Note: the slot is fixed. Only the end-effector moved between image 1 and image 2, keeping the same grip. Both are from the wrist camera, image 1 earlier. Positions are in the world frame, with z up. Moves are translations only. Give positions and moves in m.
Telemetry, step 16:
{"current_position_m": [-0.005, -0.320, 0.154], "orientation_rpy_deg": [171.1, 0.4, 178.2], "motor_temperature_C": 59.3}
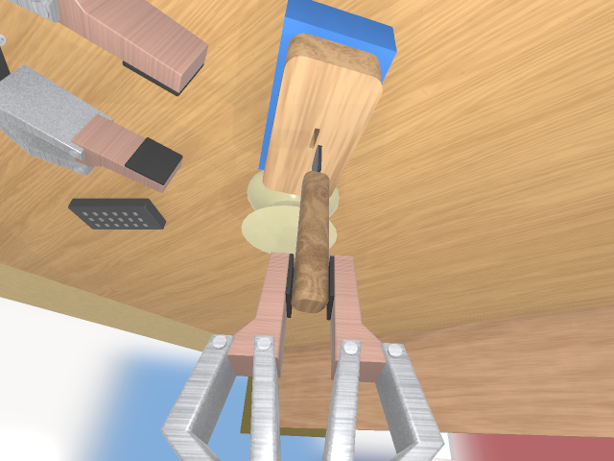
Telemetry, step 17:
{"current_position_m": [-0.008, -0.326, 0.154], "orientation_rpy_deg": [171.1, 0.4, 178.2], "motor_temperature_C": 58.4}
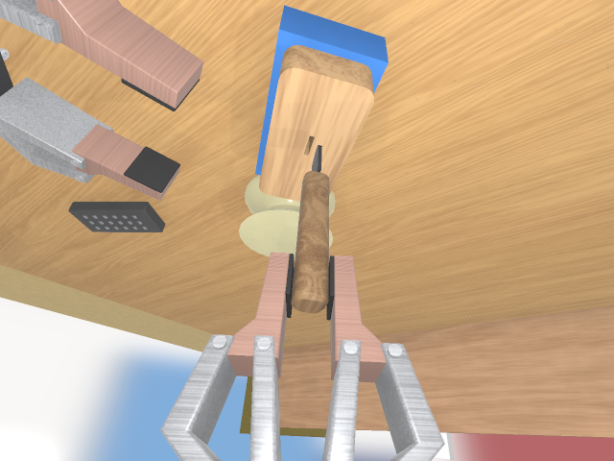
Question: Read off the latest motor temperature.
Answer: 58.4 C

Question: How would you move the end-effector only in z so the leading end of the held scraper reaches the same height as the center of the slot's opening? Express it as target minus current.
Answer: [0.000, 0.000, -0.007]

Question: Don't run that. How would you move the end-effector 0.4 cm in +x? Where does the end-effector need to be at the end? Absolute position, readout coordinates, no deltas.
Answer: [-0.004, -0.326, 0.154]
